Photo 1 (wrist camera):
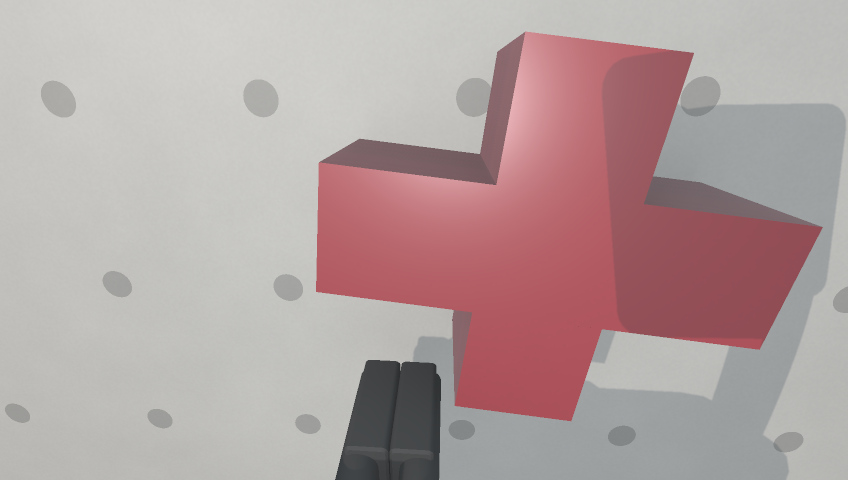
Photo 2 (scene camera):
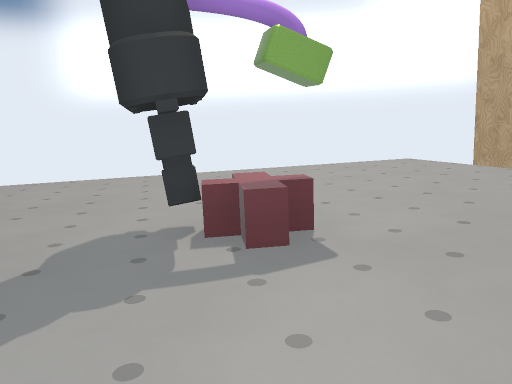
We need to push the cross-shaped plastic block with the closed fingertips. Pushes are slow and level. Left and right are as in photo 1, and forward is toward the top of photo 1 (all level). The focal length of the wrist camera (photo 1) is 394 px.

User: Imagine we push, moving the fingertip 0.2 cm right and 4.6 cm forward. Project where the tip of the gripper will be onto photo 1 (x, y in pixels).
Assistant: (409, 208)

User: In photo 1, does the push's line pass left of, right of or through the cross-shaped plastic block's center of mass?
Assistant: Left of it

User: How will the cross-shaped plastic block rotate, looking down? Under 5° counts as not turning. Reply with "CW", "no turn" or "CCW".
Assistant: CW

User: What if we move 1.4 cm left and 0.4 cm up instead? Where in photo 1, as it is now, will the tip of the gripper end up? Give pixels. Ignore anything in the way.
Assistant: (341, 402)
